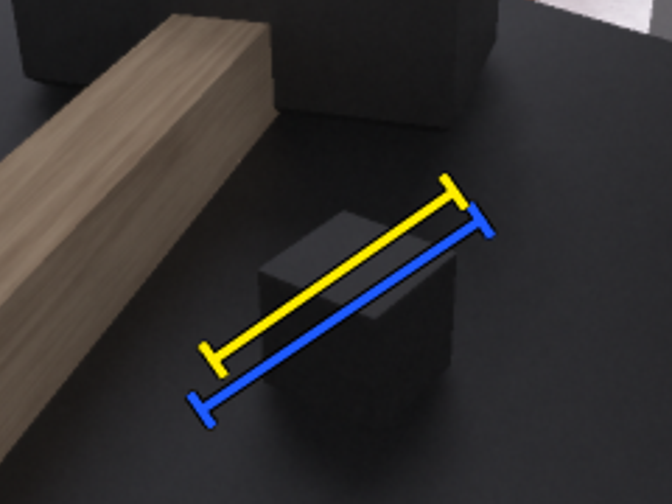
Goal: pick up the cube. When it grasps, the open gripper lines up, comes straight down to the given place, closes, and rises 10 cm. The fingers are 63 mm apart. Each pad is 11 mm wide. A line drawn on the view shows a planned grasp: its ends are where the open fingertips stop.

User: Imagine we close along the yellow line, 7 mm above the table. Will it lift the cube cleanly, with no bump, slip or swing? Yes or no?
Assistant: No
